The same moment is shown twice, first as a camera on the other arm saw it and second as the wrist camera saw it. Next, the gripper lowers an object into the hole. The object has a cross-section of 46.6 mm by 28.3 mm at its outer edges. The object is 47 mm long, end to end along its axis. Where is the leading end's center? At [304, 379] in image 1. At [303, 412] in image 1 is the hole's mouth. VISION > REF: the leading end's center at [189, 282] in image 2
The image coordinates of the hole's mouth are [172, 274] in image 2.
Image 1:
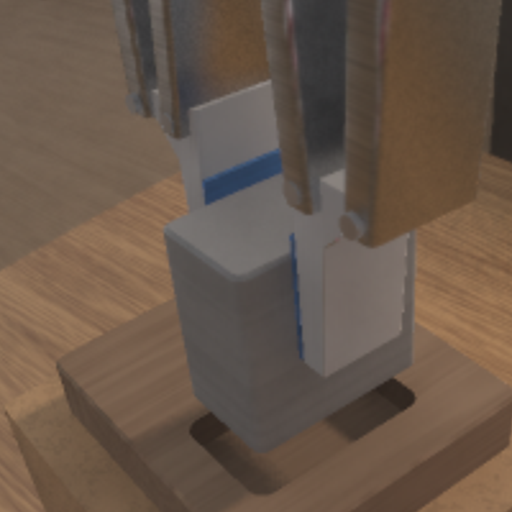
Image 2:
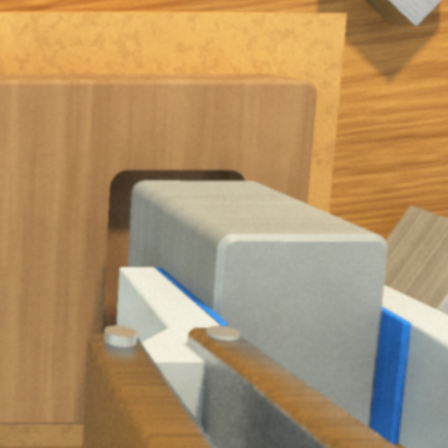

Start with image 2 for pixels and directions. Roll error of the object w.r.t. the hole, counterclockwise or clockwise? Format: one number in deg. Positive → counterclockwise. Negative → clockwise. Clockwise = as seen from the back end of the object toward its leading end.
0
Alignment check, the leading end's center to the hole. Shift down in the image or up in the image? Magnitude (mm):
Down, 1.3 mm
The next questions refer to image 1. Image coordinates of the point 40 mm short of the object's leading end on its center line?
[293, 236]
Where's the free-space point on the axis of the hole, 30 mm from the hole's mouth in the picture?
[295, 315]
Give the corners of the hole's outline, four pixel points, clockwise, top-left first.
[182, 427], [340, 338], [422, 398], [259, 502]
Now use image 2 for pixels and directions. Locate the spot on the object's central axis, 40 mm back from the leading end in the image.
[275, 353]
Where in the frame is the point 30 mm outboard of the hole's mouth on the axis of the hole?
[227, 320]
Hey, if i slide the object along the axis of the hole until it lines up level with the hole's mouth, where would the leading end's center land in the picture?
[172, 269]
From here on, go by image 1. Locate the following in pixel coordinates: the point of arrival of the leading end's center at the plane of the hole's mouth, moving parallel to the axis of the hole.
[307, 410]
